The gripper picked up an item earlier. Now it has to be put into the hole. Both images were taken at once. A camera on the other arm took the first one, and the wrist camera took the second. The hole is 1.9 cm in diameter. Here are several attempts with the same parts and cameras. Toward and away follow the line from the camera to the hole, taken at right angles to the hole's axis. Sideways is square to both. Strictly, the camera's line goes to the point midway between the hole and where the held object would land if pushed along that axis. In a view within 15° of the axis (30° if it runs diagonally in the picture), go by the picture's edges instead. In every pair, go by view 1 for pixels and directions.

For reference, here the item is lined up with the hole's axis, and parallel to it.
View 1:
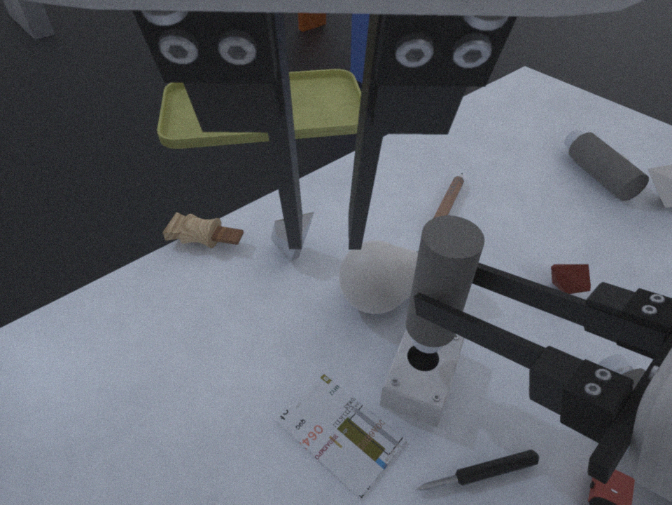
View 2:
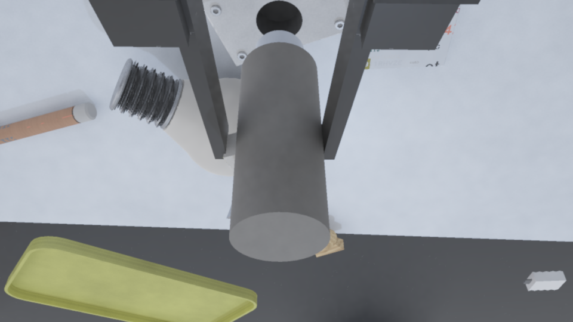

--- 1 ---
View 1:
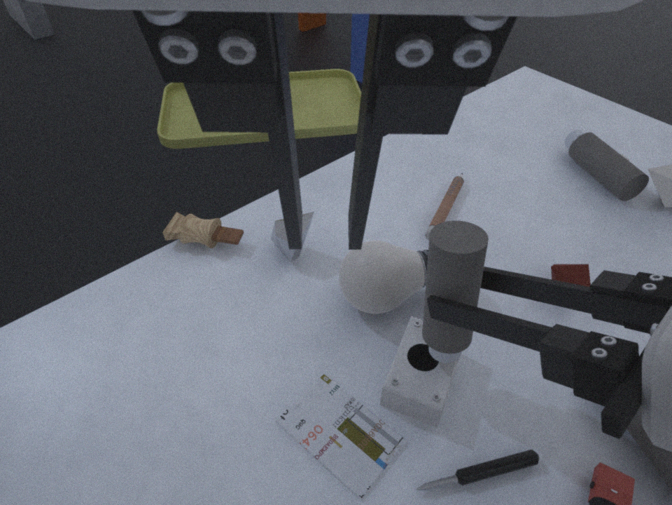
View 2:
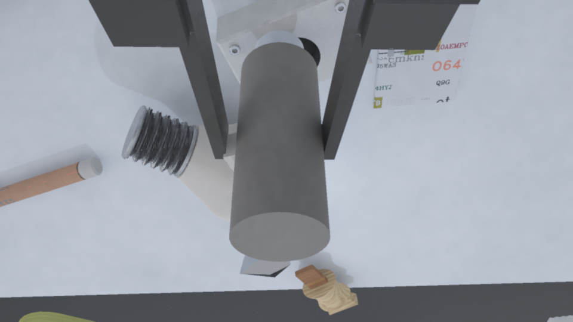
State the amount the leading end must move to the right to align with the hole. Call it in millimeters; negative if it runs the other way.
-11.0
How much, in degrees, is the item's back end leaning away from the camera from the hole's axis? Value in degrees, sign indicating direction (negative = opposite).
7
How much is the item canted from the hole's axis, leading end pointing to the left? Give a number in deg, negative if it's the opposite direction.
-6
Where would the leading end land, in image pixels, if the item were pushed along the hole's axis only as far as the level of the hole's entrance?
[442, 357]

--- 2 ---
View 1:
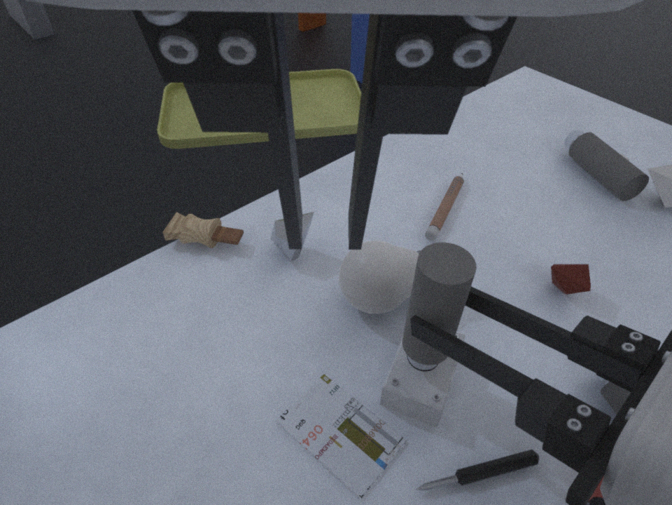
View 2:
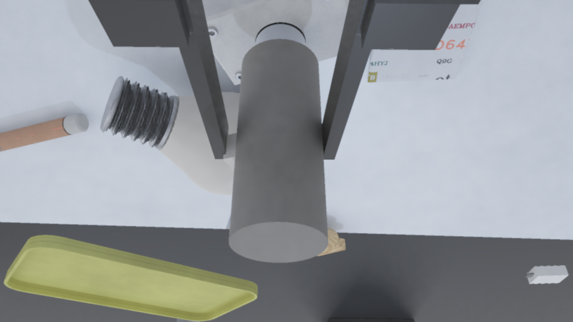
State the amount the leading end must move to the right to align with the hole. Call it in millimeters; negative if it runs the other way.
0.1
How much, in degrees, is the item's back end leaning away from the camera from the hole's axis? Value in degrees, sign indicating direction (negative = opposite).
0
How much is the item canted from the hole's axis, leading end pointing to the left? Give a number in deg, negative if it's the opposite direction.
0
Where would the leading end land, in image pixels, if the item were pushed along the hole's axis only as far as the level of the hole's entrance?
[423, 357]
